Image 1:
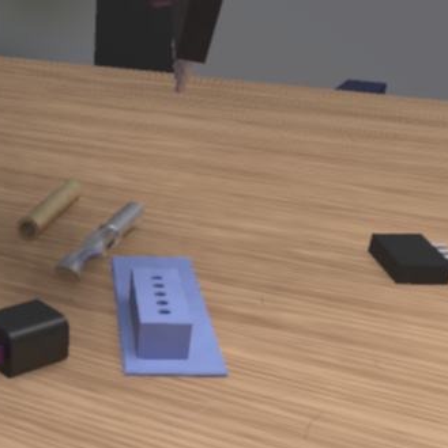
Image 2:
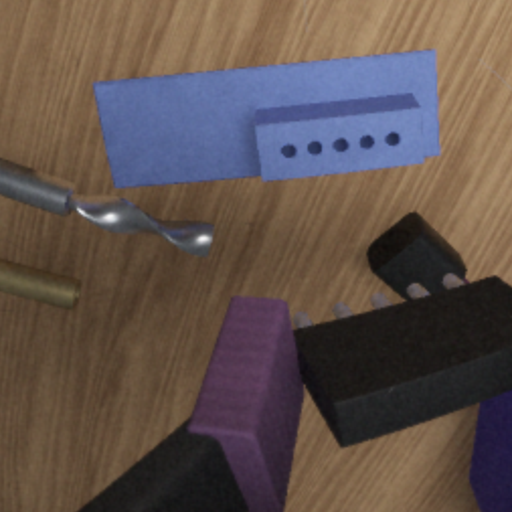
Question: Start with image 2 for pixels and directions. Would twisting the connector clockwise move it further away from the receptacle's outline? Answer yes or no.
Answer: Yes

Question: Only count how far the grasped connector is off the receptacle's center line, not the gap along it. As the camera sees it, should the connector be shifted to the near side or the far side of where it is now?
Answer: the near side

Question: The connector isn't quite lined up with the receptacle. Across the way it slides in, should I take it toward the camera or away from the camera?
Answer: toward

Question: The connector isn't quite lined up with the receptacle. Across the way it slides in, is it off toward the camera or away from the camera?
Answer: away

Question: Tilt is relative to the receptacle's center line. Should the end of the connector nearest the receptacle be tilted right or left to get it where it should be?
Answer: right

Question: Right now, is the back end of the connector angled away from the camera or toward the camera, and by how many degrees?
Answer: Toward the camera, 7 degrees
